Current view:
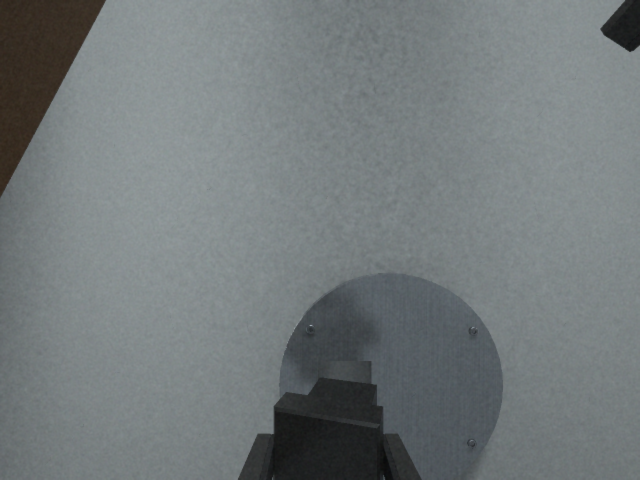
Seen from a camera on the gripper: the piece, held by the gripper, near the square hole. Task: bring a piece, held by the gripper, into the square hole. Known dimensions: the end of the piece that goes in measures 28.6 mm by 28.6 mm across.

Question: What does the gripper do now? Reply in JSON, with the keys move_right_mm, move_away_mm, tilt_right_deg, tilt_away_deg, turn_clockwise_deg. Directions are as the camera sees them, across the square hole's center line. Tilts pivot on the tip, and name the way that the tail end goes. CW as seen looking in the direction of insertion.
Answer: {"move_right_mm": 0.0, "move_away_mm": 0.0, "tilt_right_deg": 16, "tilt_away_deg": 4, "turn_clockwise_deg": 1}

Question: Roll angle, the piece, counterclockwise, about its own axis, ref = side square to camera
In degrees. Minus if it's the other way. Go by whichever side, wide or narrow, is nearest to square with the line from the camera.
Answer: 21

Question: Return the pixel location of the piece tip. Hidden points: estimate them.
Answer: (348, 408)

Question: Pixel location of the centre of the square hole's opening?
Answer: (344, 387)

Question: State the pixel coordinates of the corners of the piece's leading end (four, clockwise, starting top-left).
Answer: (322, 378), (374, 385), (374, 440), (322, 430)

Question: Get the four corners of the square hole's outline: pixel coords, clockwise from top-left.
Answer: (318, 360), (371, 361), (370, 414), (317, 413)

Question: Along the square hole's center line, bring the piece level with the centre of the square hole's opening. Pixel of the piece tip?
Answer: (344, 387)
